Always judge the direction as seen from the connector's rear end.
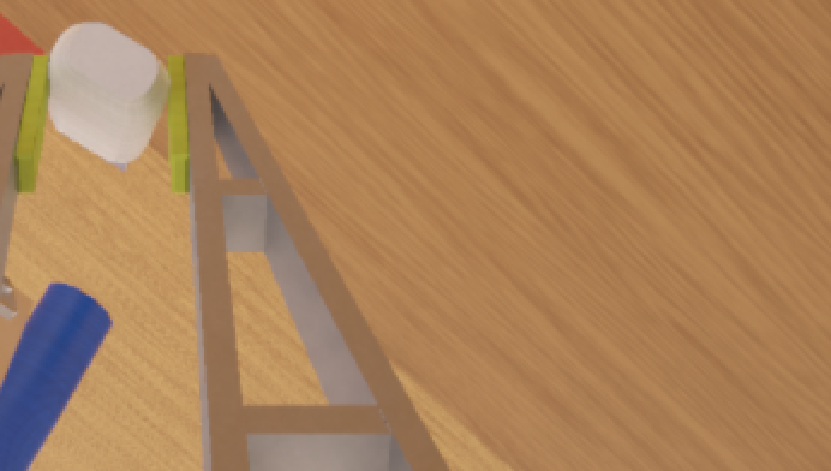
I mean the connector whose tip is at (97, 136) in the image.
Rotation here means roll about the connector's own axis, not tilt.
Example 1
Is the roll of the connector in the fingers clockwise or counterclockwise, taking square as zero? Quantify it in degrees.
31° clockwise
